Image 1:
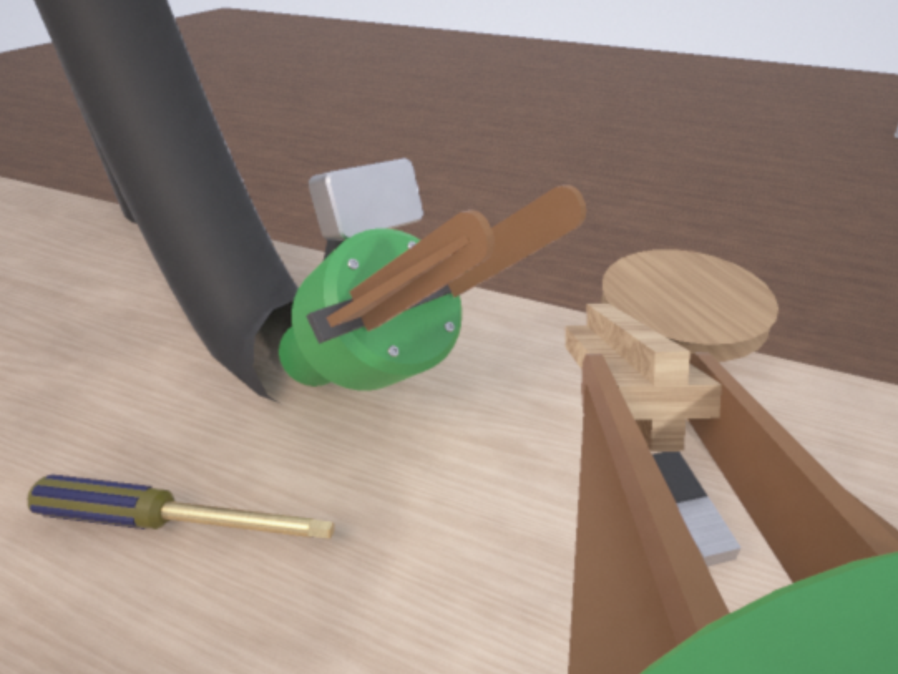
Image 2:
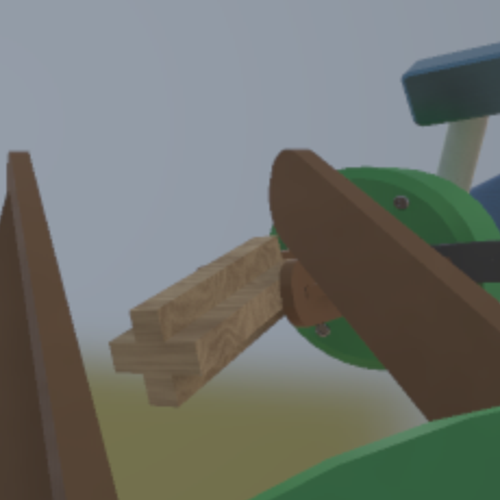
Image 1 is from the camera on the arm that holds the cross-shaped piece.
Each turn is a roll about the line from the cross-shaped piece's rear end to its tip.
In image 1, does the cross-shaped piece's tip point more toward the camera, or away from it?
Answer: away

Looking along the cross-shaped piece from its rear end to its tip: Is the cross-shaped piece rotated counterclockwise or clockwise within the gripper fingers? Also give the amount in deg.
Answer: 0°
